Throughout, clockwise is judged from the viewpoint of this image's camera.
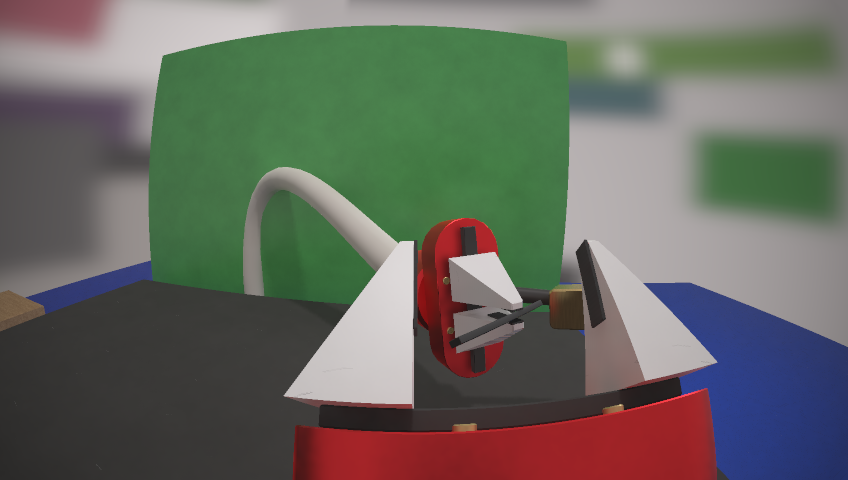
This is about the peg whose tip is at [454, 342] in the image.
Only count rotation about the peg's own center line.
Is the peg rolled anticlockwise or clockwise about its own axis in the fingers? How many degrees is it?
anticlockwise, 29.5°
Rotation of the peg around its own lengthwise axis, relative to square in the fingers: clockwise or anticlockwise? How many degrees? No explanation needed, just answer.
anticlockwise, 29.5°
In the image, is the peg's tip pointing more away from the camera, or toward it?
toward
